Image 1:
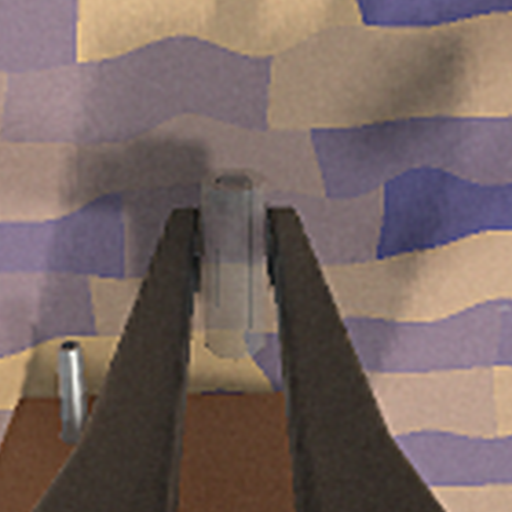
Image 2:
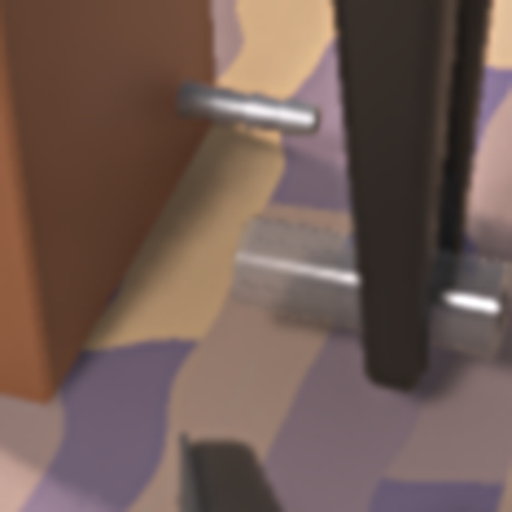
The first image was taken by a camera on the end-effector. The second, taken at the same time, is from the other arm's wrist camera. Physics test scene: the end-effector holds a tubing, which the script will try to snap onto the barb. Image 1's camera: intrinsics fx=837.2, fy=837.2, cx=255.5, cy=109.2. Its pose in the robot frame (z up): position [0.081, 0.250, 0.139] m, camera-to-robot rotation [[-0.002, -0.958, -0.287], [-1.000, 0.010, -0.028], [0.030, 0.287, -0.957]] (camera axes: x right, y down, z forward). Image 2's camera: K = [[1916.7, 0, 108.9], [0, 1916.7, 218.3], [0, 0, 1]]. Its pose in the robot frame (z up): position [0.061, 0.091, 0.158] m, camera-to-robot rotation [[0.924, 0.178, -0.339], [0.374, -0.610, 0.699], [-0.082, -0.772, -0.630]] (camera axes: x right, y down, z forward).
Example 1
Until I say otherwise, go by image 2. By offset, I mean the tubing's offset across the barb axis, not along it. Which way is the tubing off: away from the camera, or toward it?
toward

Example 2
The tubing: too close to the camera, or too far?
Too close

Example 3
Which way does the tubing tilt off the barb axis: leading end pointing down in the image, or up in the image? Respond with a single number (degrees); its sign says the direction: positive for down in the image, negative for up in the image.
0

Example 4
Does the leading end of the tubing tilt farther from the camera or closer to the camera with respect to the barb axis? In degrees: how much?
0°

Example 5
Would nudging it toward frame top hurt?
No

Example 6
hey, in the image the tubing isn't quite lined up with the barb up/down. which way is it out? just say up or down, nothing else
down
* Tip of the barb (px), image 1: (69, 345)
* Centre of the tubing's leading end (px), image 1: (234, 342)
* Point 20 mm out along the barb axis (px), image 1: (61, 238)
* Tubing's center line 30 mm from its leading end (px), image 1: (233, 179)
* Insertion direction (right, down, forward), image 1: [0.00, 0.96, 0.29]
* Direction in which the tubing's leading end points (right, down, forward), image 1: [0.00, 0.96, 0.29]
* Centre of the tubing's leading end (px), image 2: (245, 260)
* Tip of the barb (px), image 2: (316, 121)
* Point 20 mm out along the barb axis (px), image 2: (472, 147)
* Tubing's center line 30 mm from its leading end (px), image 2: (501, 310)
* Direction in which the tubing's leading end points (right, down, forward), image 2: [-0.92, -0.18, 0.34]
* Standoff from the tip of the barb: 0.2 mm
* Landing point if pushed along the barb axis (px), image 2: (243, 260)
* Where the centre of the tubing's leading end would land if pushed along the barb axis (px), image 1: (234, 343)
